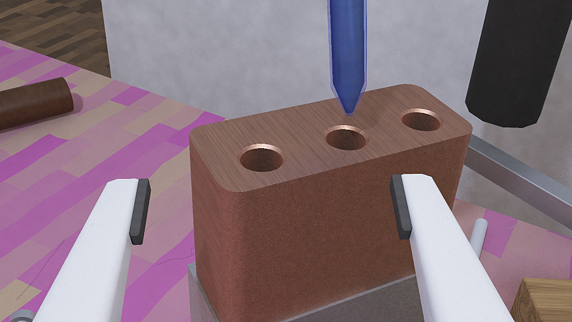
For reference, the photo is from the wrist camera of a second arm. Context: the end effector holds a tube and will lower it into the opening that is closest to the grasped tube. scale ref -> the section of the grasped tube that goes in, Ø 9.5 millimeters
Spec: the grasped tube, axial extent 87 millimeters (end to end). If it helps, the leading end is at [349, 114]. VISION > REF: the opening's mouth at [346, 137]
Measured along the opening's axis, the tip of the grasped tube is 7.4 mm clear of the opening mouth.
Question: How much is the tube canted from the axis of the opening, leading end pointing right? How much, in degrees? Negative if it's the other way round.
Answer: 7
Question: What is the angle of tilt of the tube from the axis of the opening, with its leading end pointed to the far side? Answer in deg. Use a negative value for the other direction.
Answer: -1
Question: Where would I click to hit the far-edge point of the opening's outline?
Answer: [347, 126]
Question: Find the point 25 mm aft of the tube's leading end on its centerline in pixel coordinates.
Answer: [347, 24]
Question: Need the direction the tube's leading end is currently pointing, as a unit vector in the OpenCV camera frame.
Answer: [0.07, 0.84, 0.54]
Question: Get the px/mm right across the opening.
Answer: 3.7
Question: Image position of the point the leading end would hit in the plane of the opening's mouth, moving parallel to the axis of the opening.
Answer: [346, 137]
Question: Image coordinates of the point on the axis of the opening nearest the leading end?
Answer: [349, 113]
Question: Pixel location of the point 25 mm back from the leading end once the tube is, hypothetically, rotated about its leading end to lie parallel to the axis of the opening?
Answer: [360, 25]
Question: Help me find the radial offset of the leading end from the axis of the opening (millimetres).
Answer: 0.1 mm
